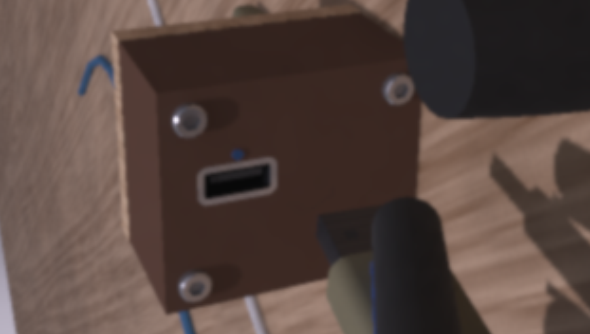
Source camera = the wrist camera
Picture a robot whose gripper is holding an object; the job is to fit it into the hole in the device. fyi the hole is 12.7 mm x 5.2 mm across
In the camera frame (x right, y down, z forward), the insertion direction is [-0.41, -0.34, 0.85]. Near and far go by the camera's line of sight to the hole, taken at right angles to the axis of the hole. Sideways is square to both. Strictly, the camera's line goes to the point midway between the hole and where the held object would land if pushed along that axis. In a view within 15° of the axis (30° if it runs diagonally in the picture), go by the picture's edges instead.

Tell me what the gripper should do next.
Tilt the object's tail end 9 deg to the right and 7 deg toward the viewer, pivoting on its tip. Move the object 11 mm to the left and 2 mm away from the viewer. Then push it straight in.
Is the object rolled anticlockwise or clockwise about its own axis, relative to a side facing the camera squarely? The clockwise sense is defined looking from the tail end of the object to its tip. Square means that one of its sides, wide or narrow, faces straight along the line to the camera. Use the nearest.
clockwise
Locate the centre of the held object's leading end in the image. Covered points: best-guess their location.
x=353, y=219
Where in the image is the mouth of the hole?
x=237, y=181
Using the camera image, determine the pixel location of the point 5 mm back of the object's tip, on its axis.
x=364, y=240
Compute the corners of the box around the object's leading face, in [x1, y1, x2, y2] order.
[315, 202, 390, 236]
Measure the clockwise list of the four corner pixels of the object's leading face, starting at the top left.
x=317, y=213, x=390, y=202, x=387, y=224, x=315, y=236
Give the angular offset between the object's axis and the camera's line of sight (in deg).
46
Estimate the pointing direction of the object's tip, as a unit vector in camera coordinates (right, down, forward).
[-0.34, -0.52, 0.78]
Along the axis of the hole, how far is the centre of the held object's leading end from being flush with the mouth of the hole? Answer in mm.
33 mm
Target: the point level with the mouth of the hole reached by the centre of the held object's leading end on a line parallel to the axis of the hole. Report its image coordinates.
x=277, y=134
